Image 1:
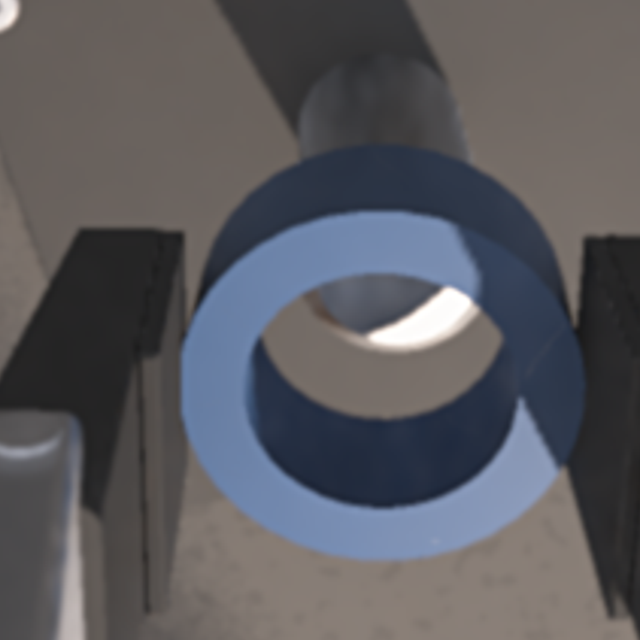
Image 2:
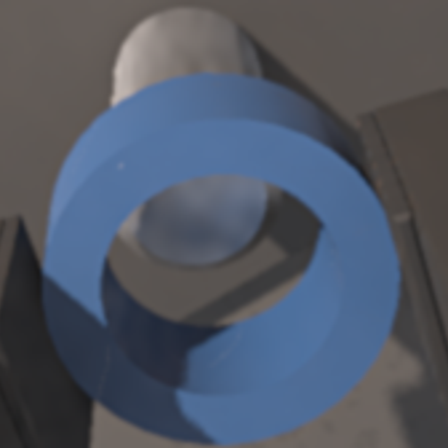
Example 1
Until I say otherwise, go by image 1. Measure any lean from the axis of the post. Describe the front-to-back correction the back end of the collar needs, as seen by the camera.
Leaning toward the camera
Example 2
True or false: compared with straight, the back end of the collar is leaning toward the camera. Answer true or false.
false
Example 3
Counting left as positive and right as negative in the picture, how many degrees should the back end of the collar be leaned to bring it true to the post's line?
-3°
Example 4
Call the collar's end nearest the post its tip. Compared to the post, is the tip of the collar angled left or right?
Right.
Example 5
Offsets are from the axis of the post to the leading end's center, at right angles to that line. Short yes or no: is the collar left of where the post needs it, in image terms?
Yes
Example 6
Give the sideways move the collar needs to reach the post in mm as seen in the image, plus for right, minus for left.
+1.9 mm
